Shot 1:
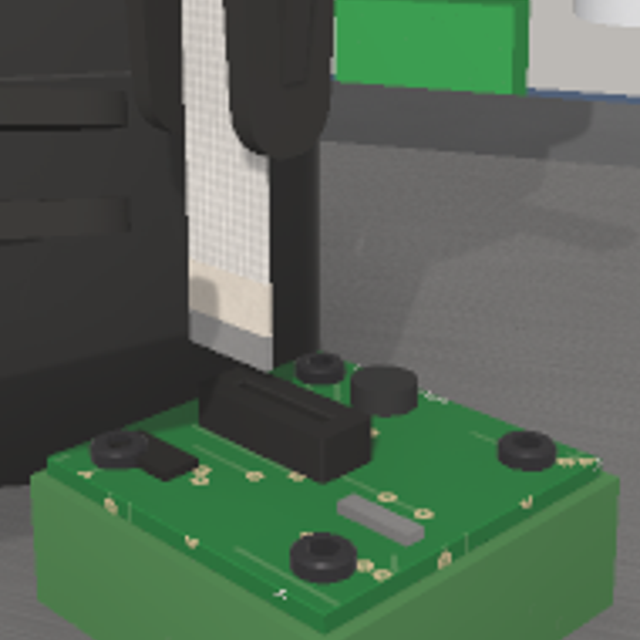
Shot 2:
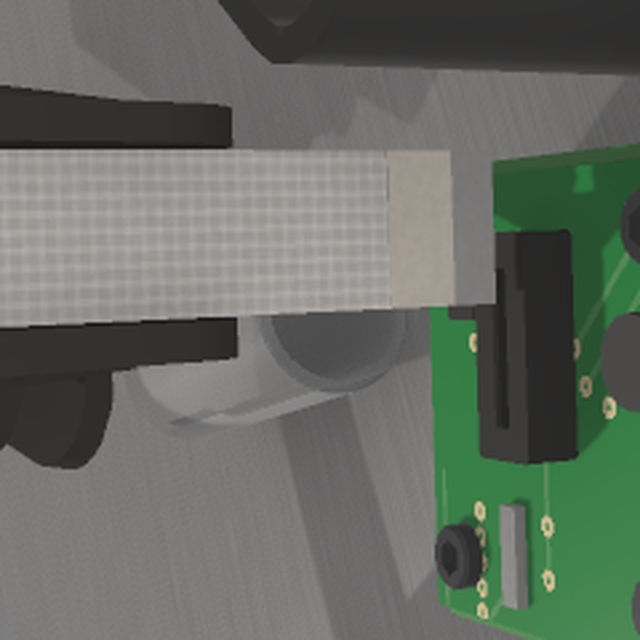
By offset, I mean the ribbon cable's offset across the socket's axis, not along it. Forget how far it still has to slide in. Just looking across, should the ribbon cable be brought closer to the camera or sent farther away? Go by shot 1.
closer

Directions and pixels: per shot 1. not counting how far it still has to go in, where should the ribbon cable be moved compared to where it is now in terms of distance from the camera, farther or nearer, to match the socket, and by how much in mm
nearer, 8.6 mm

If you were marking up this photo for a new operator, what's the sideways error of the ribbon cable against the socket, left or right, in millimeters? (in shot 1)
Left, 5.6 mm

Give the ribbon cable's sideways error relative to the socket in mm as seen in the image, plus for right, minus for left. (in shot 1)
-5.6 mm
